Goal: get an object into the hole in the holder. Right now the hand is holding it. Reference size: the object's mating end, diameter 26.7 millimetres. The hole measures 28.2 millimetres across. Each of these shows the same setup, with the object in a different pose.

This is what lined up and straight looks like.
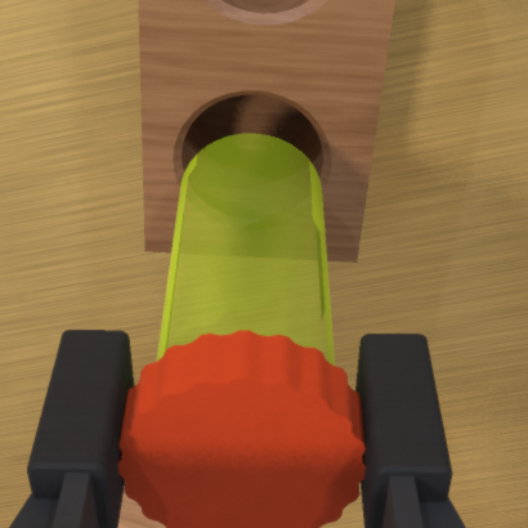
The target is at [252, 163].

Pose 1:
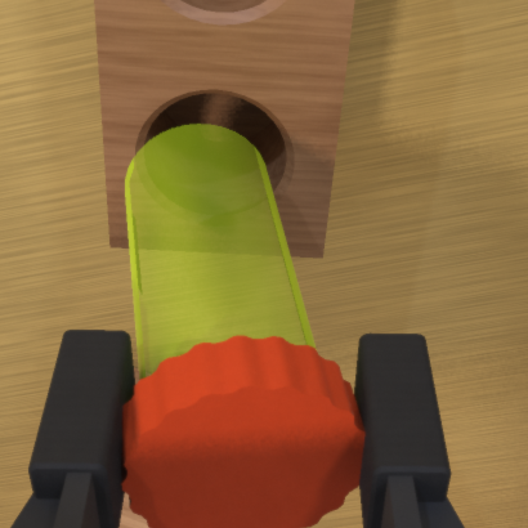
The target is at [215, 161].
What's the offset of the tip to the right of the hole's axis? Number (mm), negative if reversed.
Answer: -3.1
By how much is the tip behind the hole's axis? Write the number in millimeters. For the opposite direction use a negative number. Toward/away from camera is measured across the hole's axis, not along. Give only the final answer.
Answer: -1.7
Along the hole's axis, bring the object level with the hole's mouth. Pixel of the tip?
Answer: [200, 152]

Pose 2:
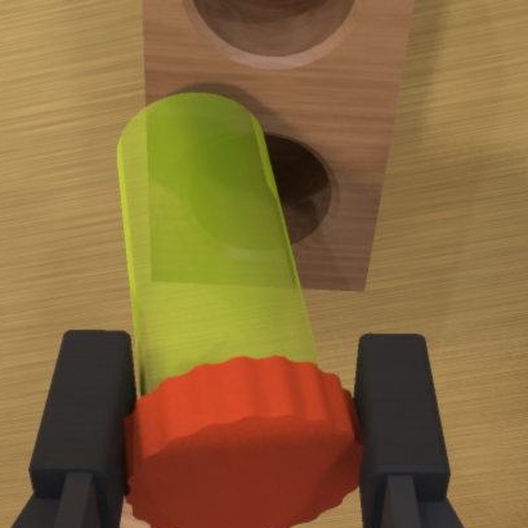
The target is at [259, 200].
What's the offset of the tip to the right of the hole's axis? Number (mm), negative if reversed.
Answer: -13.4
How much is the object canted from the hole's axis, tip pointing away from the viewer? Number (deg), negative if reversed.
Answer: -6.5
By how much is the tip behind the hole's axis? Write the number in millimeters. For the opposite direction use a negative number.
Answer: -14.1
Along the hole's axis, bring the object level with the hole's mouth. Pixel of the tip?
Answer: [192, 133]

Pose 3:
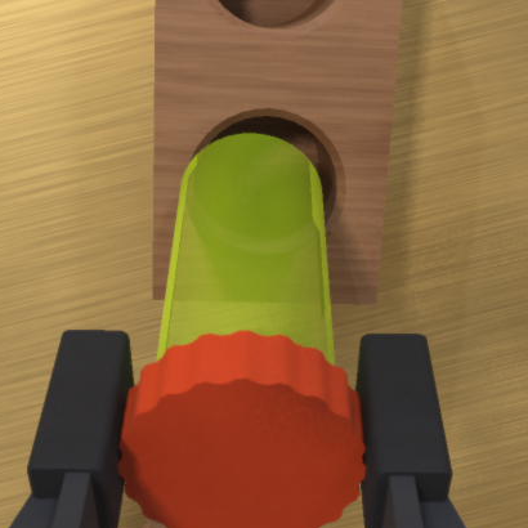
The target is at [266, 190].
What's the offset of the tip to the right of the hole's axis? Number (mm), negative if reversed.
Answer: -3.1
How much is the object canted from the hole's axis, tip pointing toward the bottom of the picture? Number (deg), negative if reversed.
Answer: -20.8
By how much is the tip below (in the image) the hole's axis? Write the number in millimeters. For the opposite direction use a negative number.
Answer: -0.3
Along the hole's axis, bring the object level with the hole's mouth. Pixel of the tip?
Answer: [250, 189]

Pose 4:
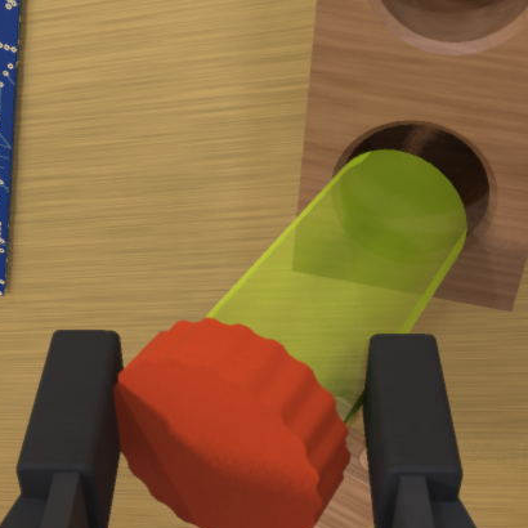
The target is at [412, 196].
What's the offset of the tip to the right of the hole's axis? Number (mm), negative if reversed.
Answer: -1.8
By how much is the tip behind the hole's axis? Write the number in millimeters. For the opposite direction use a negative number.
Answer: +1.0
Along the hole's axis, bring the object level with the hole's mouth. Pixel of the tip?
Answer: [402, 198]

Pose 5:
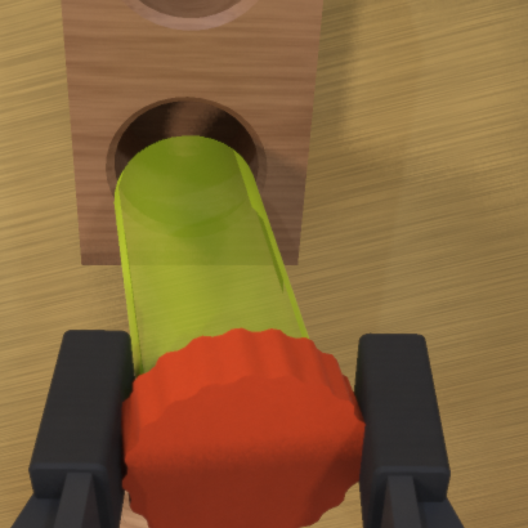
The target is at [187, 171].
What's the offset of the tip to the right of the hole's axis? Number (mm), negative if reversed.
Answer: -0.4
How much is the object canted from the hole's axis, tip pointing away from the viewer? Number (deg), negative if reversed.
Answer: +0.3
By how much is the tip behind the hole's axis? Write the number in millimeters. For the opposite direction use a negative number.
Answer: +0.4
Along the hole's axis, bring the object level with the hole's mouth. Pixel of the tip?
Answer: [184, 172]

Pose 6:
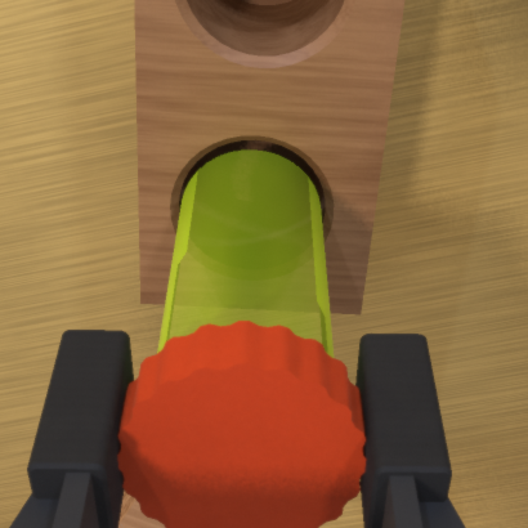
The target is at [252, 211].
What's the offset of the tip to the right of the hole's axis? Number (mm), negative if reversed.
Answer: -0.2
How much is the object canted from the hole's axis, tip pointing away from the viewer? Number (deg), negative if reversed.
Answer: 0.0
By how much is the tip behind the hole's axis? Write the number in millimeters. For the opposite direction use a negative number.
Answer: -0.1
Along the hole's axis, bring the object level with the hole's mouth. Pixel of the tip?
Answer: [251, 211]
